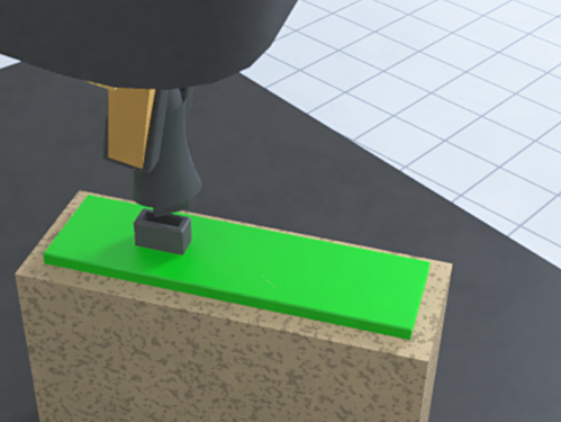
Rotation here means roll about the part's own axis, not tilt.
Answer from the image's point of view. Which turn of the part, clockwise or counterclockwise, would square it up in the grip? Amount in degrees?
Clockwise, 31°

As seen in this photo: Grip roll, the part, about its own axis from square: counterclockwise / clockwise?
Counterclockwise

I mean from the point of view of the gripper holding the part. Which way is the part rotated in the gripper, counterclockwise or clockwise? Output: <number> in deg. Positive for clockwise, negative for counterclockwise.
-31
